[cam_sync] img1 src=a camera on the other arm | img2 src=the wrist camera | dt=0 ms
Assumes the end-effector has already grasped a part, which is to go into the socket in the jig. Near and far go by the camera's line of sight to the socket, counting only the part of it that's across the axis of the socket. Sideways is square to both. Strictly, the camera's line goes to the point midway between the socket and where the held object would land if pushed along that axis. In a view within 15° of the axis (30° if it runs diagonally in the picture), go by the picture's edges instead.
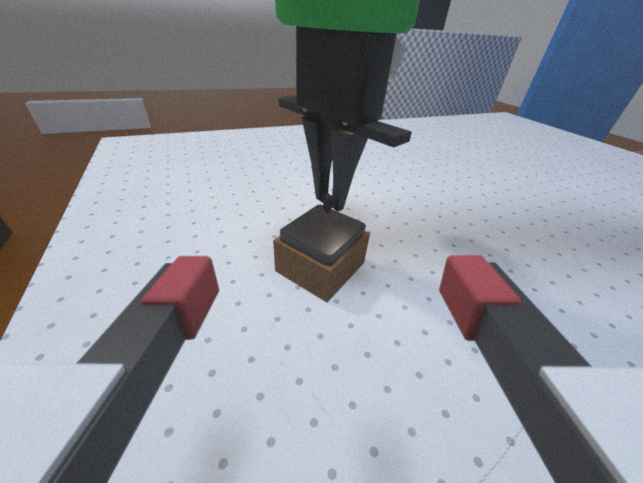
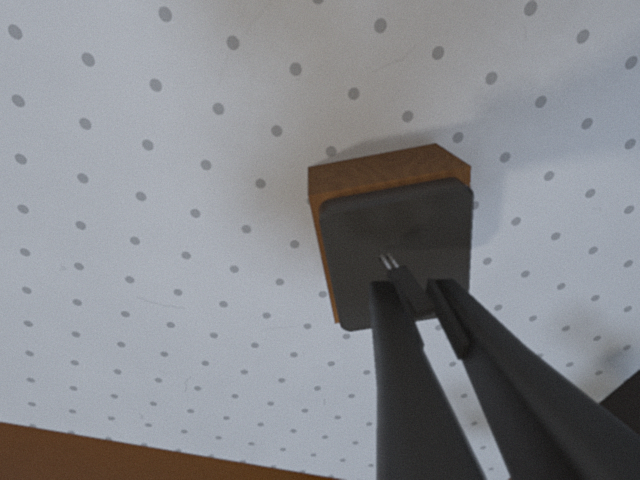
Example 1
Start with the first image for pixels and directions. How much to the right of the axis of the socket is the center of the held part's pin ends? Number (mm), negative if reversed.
+1.7

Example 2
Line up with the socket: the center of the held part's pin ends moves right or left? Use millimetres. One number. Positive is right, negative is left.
-1.7

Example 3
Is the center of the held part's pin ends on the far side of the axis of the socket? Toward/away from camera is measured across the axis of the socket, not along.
Yes

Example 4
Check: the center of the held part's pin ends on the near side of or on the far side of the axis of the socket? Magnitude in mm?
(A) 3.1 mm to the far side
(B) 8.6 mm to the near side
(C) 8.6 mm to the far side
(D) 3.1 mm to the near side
A

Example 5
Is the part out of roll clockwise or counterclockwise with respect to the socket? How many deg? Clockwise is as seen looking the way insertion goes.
10 degrees clockwise

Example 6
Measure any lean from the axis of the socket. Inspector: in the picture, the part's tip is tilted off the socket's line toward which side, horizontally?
Left

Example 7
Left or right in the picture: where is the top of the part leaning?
Right

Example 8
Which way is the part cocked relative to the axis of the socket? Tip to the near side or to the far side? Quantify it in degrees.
20 degrees to the far side

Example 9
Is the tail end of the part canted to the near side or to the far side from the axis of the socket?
Near side

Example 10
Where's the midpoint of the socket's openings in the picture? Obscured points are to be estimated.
(322, 221)

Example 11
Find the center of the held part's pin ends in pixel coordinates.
(325, 215)

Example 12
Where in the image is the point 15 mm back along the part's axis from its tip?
(327, 204)

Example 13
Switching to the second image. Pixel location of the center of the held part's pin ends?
(385, 254)

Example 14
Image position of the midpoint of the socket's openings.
(384, 258)

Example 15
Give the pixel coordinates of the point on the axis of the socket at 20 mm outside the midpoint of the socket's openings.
(398, 295)

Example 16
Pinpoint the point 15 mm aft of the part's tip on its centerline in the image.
(407, 288)

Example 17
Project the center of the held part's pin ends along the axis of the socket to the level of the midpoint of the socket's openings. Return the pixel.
(383, 249)

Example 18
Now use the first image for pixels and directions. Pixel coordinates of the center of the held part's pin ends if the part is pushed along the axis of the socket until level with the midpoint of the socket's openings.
(325, 219)
